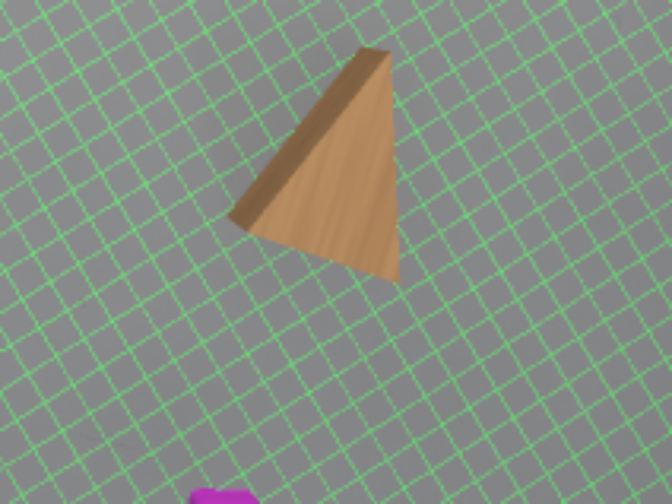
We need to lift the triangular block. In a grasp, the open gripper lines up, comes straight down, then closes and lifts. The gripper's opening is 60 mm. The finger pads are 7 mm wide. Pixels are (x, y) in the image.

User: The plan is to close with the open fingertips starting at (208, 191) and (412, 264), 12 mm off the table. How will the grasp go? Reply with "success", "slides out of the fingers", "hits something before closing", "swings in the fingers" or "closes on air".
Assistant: success
